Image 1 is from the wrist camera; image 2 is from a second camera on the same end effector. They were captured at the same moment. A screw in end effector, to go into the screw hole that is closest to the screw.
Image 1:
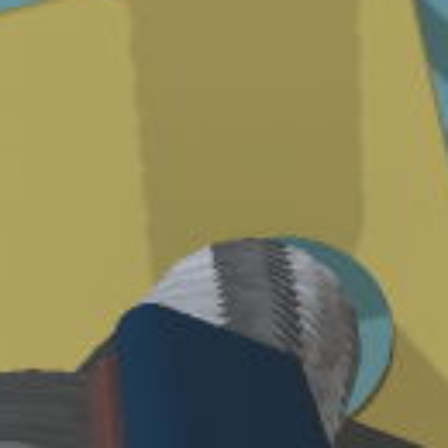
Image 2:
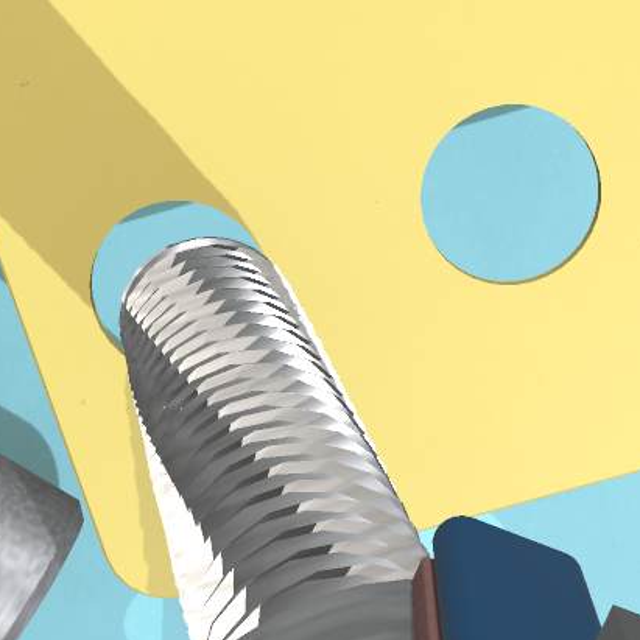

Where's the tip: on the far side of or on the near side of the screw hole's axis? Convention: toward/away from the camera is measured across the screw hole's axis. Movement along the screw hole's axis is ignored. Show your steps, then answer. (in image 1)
Image 1: tip at [253, 342], screw hole at [283, 341]
Image 2: tip at [206, 317], screw hole at [180, 290]
Let g be the gap along the axis, d the offset away from image 1's camera, and s the offset to the right in image 1
s ≈ -2.7 mm
In image 1 it looks -0.5 mm out along the axis: 0.35 g + 0.94 d + 0.02 s = -0.5
In image 2 it looks 2.0 mm out along the axis: 0.23 g - 0.83 d + 0.5 s = 2.0
Solving: g = 5.5 mm, d = -2.5 mm
Answer: near side

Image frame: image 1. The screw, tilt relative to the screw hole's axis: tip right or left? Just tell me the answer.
right

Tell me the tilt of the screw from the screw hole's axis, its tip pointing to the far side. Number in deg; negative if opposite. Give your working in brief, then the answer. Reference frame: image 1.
Tip at [253, 342]
10 mm back along its center line: [238, 365]
If it were straight, that would be at [260, 382]
The difference has a component of 19.3 px to the near side
At about 10.97 px/mm, that's 19.3 / 10.97 = 1.8 mm
Its rear end leans asin(1.8 / 10) = 10° that way, so its tip points to the far side
Answer: 10

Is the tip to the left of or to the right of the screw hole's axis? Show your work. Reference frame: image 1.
Tip at [253, 342], screw hole at [283, 341]
Gap along the axis ≈ 5.4 mm
Pushed straight in, it lands at [249, 322]
Its miss has a component of 29.6 px left
Scale that way ≈ 10.81 px/mm
Offset = 29.6 / 10.81 = 2.7 mm
Answer: left

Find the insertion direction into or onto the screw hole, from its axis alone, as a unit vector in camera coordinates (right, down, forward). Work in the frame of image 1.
[0.05, -0.27, 0.96]

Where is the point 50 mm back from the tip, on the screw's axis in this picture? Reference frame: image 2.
[289, 539]

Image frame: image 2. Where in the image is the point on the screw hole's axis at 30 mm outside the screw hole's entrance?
[158, 360]

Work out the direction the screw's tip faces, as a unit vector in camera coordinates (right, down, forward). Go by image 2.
[-0.23, -0.43, 0.88]

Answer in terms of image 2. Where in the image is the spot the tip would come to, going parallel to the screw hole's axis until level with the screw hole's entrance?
[209, 305]

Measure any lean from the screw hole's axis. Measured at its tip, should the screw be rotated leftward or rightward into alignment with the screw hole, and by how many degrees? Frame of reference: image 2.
Rightward, 11°

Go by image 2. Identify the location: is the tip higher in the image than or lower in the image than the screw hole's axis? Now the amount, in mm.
lower, 1.9 mm
